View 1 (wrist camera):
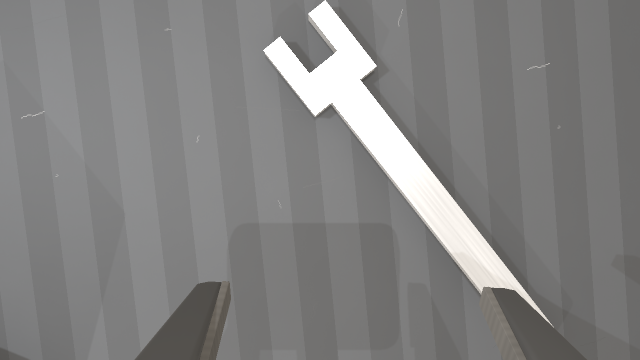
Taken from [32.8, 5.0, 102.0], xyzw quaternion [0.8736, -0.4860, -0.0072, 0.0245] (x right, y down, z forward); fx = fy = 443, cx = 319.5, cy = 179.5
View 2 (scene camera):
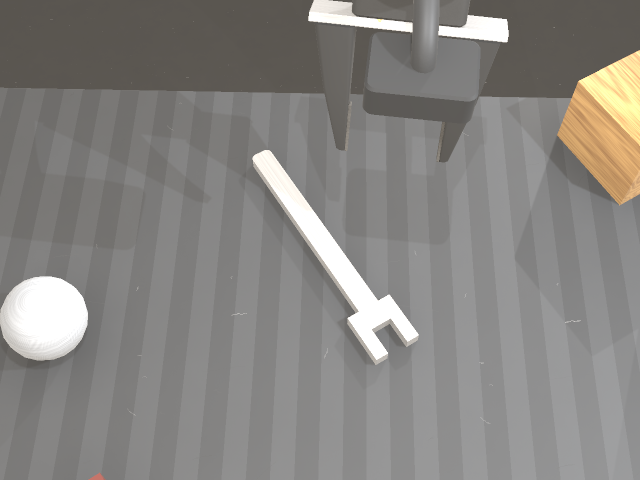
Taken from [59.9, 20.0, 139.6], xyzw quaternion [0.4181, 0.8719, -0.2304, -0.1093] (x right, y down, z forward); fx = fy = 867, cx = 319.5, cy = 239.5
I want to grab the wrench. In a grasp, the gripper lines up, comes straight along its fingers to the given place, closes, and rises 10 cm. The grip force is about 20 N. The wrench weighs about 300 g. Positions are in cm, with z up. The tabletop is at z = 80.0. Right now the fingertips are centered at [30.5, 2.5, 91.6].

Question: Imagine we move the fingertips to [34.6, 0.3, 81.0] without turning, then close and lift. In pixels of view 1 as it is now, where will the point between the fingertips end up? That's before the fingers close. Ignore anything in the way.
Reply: [419, 178]

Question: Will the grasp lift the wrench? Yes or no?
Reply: No

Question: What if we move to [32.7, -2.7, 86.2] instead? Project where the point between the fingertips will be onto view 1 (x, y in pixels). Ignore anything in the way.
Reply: [493, 272]

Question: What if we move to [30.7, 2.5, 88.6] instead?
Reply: [350, 258]
